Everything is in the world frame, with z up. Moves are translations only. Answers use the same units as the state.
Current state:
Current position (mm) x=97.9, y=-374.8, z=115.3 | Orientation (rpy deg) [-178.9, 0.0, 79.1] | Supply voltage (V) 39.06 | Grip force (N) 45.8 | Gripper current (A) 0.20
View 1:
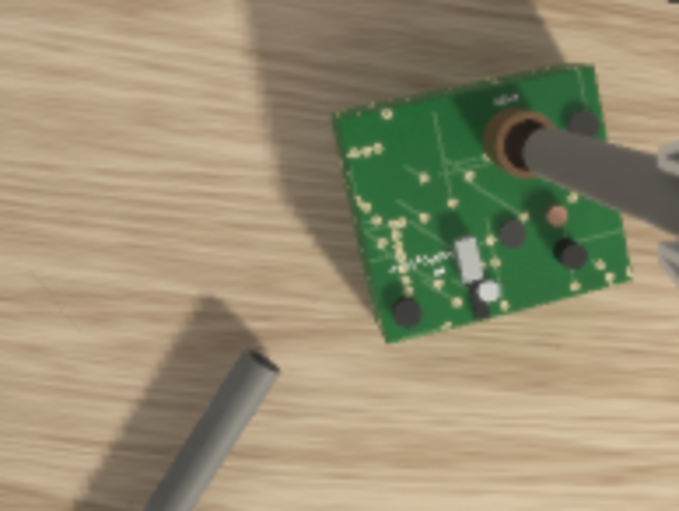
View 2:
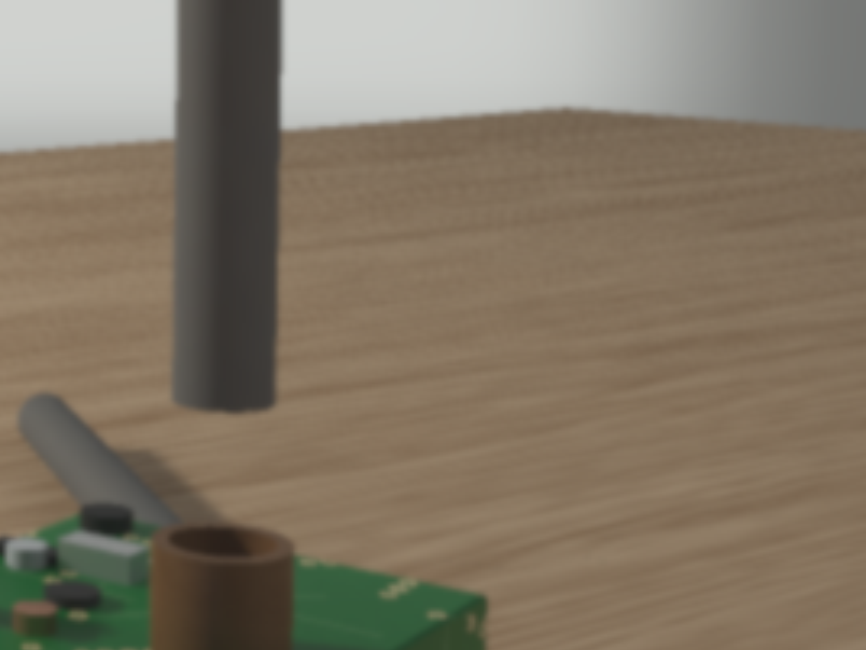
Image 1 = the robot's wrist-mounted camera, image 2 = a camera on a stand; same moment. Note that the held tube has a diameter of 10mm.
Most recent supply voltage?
39.06 V

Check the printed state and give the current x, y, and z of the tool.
x=97.9, y=-374.8, z=115.3

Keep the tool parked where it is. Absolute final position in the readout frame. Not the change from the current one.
x=97.9, y=-374.8, z=115.3
